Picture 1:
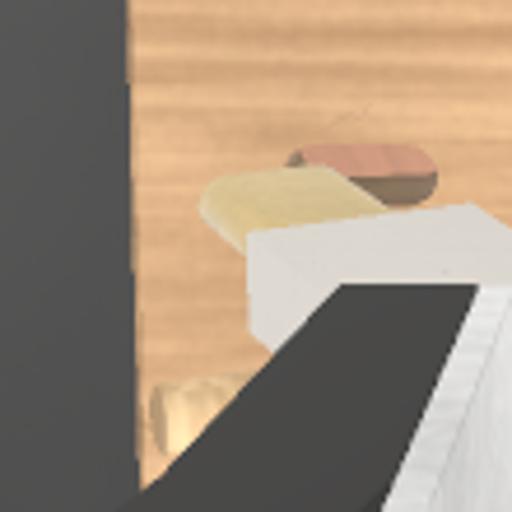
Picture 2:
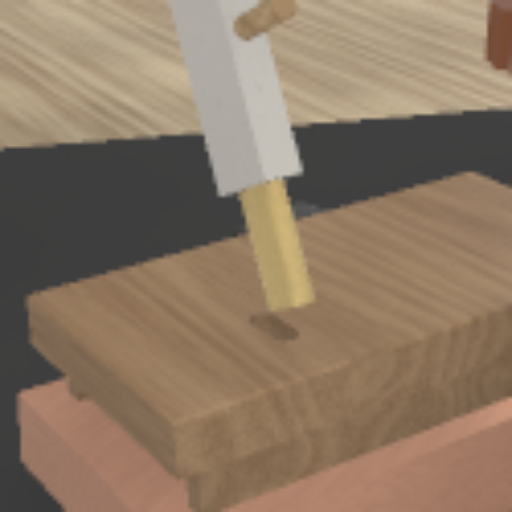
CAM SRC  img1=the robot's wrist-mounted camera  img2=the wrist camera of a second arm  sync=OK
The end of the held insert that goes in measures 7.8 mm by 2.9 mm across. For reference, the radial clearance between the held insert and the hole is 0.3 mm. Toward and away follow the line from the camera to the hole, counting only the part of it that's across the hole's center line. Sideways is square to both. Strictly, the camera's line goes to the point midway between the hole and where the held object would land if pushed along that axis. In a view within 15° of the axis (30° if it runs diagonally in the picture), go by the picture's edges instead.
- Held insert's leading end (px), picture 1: (269,195)
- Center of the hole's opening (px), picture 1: (360,176)
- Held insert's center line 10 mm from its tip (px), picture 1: (332,243)
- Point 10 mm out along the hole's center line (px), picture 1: (337,222)
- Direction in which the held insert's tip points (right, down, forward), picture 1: [-0.48, -0.14, 0.87]
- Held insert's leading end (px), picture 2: (292,306)
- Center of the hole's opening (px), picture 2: (273,326)
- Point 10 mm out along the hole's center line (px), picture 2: (270,249)
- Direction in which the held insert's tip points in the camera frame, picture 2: [0.25, 0.97, -0.02]
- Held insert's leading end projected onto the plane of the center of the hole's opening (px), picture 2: (293,340)
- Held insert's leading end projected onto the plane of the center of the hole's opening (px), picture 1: (280,176)
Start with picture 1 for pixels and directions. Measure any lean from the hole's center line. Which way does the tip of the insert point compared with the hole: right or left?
Left
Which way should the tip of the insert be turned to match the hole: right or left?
Right
